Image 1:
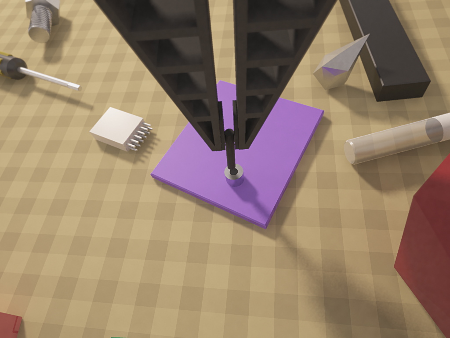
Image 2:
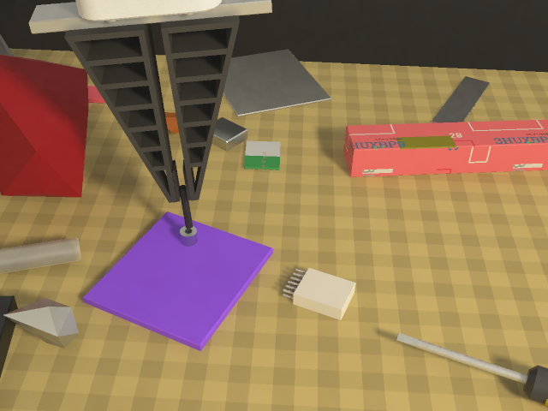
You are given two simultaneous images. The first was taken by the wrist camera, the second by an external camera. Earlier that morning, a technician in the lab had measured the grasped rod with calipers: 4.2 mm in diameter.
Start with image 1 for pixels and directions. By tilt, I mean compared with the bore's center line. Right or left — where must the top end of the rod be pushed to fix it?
It must be pushed to the left.
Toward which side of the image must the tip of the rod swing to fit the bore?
Right
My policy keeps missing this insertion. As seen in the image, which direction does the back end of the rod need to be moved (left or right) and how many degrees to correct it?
Left, 4 degrees
